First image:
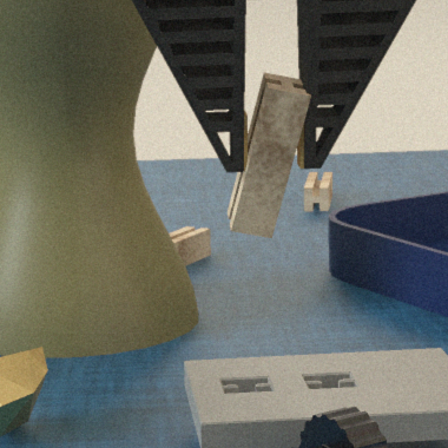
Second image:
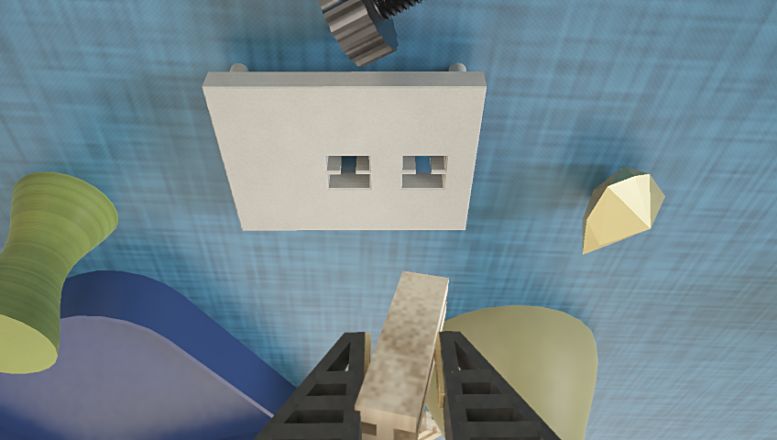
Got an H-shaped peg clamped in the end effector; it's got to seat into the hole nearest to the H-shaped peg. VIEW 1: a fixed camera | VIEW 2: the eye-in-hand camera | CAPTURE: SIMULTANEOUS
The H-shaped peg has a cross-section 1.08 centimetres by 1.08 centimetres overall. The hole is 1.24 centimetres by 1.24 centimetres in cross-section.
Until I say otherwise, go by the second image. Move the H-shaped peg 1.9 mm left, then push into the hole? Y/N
No. That move goes the wrong way. Tilt the H-shaped peg's tail end 12° right and 16° to the far side, pivoting on its leading end. Move the H-shaped peg 1.9 mm right. Then slide it straight in.

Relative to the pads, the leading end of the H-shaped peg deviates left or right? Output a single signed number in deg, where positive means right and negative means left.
13

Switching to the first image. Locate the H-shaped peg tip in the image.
[249, 225]

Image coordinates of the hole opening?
[246, 384]

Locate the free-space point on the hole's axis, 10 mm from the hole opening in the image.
[245, 347]

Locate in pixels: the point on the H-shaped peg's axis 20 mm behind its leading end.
[267, 156]

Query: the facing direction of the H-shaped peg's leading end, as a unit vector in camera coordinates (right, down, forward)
[-0.21, 0.91, 0.37]

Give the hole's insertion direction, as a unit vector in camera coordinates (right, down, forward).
[0.04, 0.99, 0.13]

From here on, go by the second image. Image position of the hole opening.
[423, 173]

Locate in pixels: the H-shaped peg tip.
[424, 292]

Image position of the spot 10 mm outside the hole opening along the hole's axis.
[425, 197]

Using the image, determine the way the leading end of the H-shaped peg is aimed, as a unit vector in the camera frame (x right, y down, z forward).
[0.23, -0.50, 0.84]

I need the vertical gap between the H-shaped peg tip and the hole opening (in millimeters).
42.4

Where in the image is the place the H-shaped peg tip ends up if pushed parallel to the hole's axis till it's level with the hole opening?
[417, 174]

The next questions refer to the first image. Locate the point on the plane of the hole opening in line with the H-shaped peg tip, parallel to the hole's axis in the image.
[253, 383]
